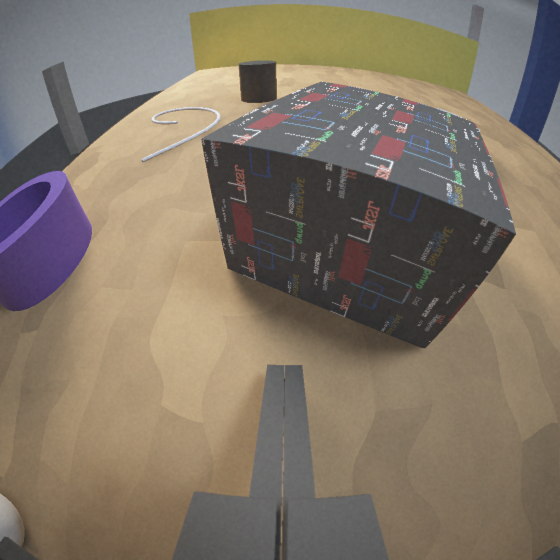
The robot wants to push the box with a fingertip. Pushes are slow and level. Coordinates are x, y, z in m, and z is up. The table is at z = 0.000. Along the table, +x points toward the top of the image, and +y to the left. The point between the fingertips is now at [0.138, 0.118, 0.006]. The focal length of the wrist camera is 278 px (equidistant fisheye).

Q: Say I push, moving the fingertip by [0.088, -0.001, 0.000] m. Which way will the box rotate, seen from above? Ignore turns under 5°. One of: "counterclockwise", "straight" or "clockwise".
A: clockwise

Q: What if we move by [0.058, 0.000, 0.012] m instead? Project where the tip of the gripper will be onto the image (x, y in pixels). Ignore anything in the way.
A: [283, 251]
